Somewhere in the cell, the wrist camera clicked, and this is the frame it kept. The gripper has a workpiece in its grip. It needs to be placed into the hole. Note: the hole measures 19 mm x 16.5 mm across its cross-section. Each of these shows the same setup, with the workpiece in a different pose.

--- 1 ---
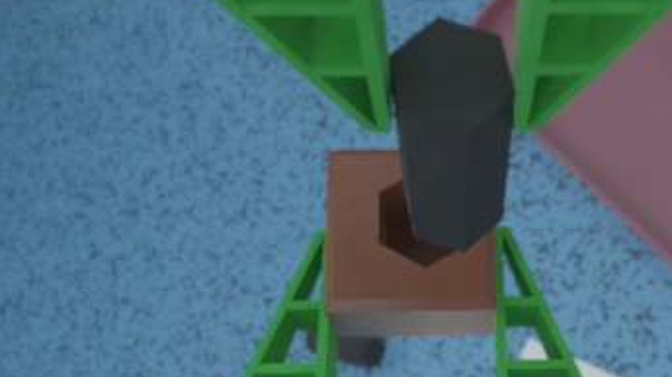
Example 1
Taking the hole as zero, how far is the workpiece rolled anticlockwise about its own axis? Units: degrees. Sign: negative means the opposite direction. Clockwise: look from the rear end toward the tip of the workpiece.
+12
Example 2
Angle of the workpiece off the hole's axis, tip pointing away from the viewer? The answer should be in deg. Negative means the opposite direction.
-2
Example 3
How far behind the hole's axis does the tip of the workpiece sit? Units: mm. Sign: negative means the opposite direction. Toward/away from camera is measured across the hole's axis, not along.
-5.6
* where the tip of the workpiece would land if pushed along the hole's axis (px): (455, 244)
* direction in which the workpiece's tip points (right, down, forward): [-0.01, 0.24, 0.97]

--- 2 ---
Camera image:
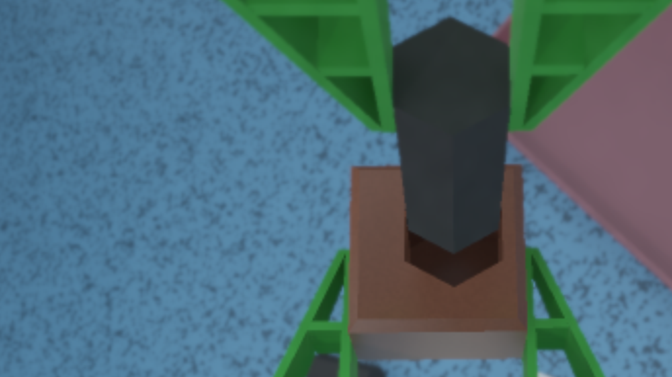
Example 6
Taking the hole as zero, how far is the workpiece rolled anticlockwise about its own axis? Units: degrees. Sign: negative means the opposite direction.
0
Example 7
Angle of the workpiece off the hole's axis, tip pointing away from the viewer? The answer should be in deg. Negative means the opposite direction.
0
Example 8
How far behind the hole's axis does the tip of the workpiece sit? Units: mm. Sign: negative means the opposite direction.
0.0
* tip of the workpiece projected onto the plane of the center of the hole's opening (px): (453, 234)
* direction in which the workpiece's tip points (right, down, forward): [-0.01, 0.24, 0.97]

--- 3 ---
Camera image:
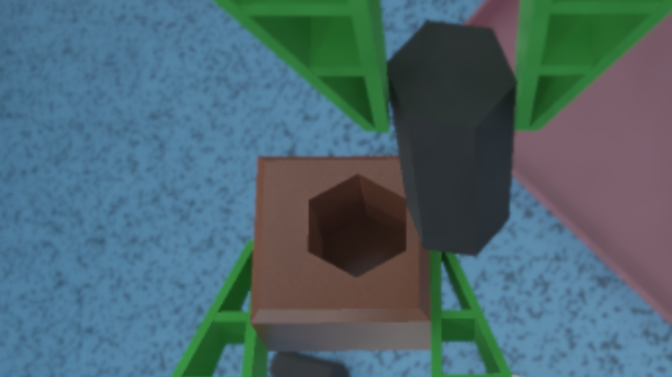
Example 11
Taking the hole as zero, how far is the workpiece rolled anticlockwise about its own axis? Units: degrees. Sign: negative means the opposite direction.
+20
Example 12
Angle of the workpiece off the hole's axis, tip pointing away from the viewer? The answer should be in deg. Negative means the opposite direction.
-3
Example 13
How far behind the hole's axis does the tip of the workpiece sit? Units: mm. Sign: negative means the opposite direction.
-4.9
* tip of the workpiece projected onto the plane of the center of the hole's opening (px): (457, 240)
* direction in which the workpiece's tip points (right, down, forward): [0.01, 0.28, 0.96]

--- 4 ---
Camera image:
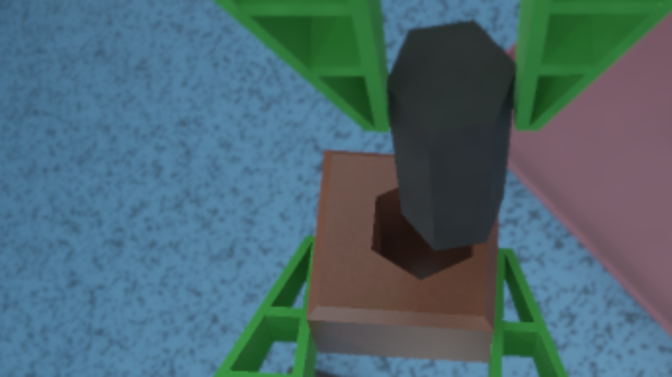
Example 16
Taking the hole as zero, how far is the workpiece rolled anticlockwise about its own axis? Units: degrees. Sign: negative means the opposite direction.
-17
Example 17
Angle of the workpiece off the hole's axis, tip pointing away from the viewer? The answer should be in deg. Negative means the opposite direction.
+2
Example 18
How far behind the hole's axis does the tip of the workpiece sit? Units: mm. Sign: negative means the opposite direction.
+1.1
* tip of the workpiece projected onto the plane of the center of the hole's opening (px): (452, 220)
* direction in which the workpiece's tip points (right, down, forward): [-0.01, 0.24, 0.97]

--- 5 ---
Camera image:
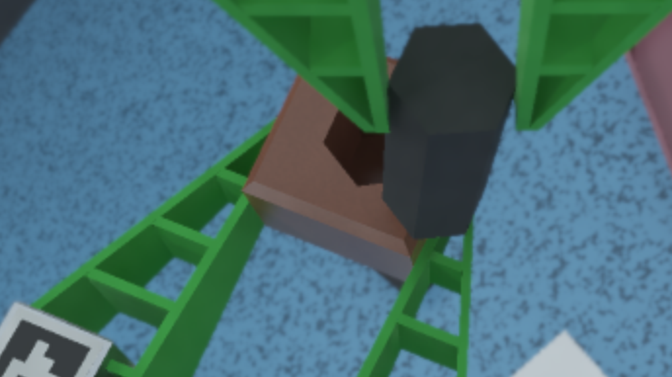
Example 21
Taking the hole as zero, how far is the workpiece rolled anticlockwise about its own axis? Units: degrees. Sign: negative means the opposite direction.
0
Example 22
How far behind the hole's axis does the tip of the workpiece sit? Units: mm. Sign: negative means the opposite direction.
-12.5
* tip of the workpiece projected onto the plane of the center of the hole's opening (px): (434, 197)
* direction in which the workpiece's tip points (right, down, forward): [-0.11, 0.18, 0.98]

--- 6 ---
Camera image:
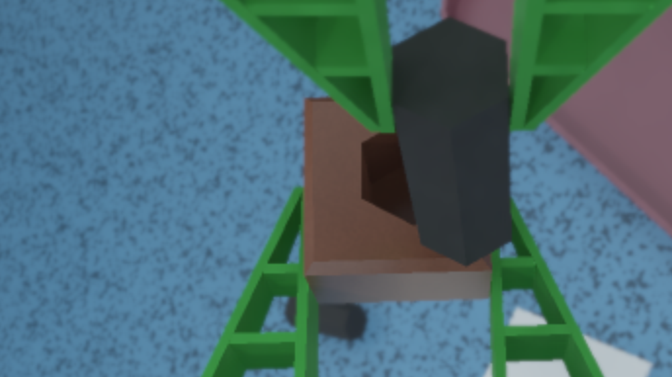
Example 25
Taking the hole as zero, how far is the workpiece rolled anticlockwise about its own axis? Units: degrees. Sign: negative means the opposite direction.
-1
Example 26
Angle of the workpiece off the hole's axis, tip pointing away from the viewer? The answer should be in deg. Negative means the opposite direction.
-9
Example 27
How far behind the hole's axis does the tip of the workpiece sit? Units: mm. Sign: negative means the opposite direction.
-9.6
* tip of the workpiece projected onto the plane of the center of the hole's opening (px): (465, 224)
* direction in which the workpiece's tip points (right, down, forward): [0.05, 0.32, 0.95]

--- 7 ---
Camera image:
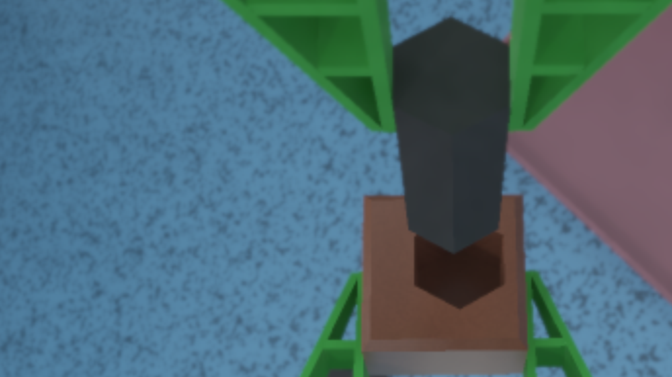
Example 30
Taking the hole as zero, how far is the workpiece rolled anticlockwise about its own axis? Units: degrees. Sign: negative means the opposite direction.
0
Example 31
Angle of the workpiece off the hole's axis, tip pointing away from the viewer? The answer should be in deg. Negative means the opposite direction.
0
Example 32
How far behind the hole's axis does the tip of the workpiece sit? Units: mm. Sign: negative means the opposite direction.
-0.5
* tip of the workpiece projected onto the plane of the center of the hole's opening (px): (454, 262)
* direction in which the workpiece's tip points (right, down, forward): [-0.01, 0.24, 0.97]

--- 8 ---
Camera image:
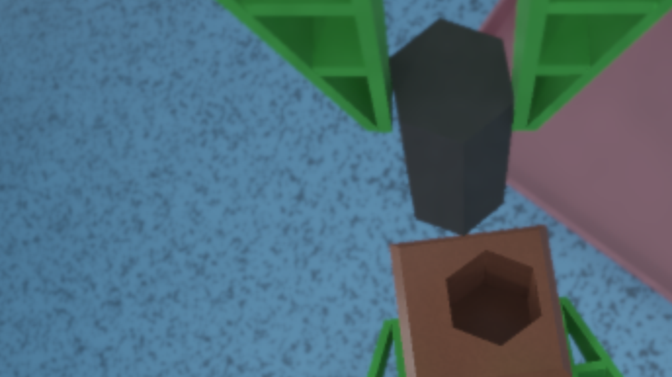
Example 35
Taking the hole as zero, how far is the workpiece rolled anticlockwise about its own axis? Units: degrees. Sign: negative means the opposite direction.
+2
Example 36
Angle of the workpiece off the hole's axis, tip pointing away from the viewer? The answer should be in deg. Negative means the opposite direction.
+6
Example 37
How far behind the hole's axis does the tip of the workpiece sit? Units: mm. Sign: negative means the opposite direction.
+8.2
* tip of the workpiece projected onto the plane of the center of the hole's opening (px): (455, 254)
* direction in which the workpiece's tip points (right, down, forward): [0.00, 0.14, 0.99]
